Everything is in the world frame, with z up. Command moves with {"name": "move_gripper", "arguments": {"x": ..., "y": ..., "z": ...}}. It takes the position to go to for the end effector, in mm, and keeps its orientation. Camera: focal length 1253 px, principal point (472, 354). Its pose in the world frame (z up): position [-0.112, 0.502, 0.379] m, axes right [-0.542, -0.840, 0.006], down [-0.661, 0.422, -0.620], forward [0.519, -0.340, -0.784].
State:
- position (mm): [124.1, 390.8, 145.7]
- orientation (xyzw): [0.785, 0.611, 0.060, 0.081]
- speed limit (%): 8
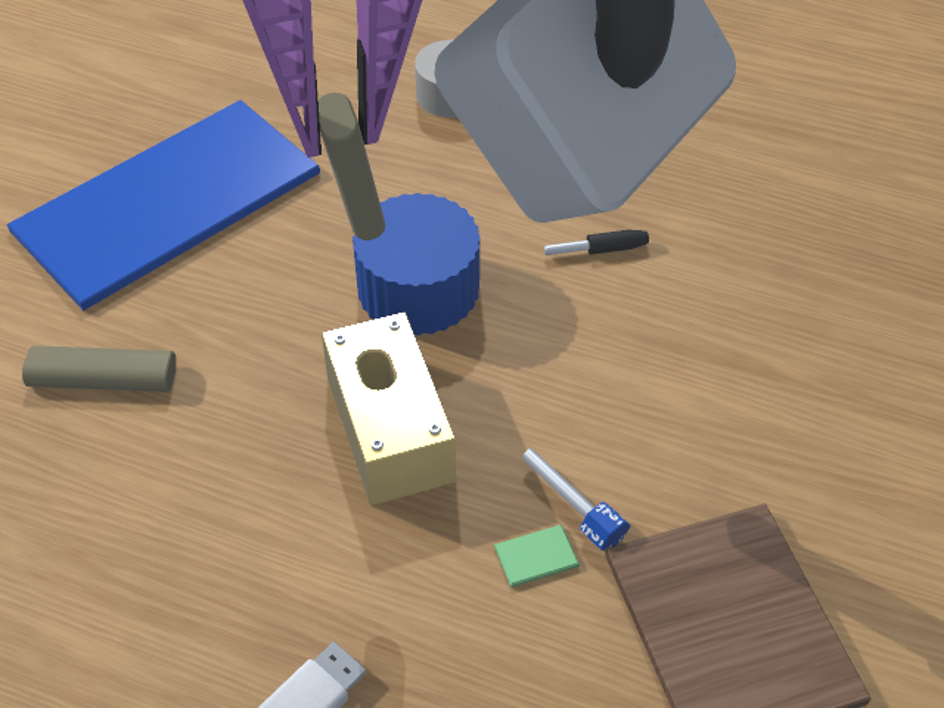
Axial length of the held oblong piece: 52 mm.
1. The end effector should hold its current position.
{"name": "move_gripper", "arguments": {"x": 124.1, "y": 390.8, "z": 145.7}}

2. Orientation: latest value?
[0.785, 0.611, 0.060, 0.081]

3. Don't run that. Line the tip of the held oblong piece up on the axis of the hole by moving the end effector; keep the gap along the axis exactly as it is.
{"name": "move_gripper", "arguments": {"x": 120.5, "y": 393.7, "z": 145.7}}
